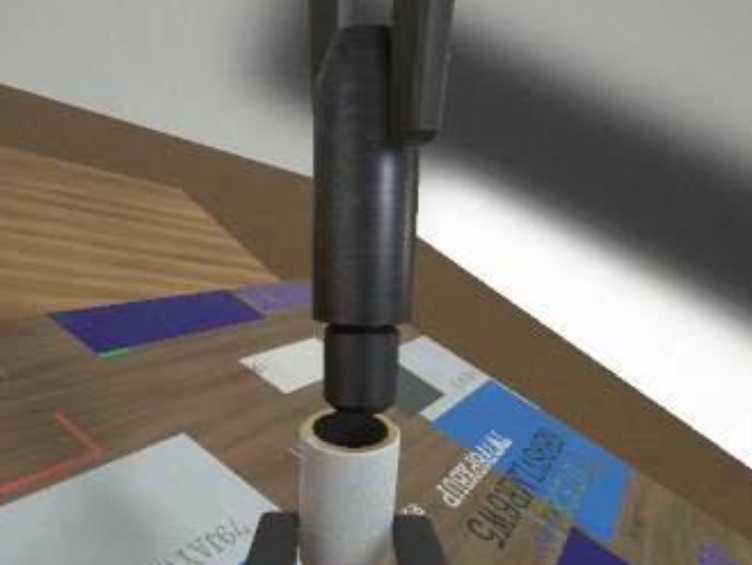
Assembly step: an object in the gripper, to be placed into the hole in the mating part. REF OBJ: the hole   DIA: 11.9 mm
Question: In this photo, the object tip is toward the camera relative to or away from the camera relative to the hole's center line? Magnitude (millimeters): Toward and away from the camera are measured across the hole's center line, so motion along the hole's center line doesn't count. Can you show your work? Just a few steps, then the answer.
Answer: Leading end at [359, 408], hole at [350, 428]
Gap along the axis ≈ 3.1 mm
Pushed straight in, it lands at [358, 426]
Its miss has a component of 2.7 px away from the camera
Scale that way ≈ 3.05 px/mm
Offset = 2.7 / 3.05 = 0.9 mm
Final answer: Away, 0.9 mm
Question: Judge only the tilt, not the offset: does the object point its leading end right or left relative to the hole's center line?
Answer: Right
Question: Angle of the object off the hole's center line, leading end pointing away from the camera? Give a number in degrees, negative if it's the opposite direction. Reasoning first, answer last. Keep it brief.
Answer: If it were straight, the object would be seen about 63° from end-on
It's seen about 76° from end-on
Its rear end leans 76 - 63 = 13° away from the camera, so its leading end points toward the camera
Final answer: -13
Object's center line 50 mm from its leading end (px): [368, 63]
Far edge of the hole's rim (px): [351, 411]
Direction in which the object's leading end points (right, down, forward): [-0.01, 0.98, 0.20]
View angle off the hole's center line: 62 degrees
